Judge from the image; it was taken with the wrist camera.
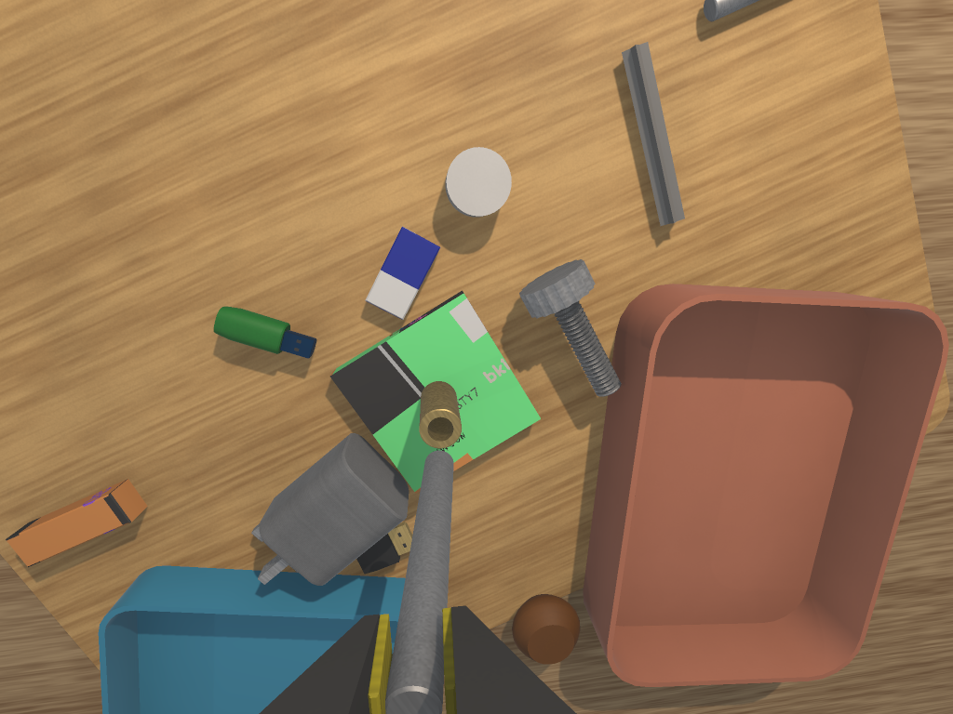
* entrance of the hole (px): (440, 429)
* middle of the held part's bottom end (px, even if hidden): (439, 463)
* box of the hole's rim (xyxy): [427, 417, 453, 441]
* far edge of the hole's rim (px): (441, 441)
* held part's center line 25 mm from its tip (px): (434, 507)
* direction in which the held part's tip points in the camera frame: [-0.02, -0.26, 0.97]
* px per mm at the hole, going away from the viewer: 2.6
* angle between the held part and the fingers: 6°
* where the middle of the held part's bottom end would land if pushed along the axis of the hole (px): (437, 430)
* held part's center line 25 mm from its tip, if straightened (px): (441, 506)
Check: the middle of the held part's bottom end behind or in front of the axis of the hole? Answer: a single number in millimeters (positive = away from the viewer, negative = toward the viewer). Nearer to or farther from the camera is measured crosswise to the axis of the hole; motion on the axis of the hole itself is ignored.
0.4
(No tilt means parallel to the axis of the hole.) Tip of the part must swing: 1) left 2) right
1
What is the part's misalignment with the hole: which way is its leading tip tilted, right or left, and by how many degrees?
Right, 4 degrees
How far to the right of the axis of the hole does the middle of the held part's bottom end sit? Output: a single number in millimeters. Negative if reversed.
-1.0
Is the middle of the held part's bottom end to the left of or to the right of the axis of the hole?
left
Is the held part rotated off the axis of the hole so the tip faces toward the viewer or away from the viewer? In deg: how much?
toward, 1°
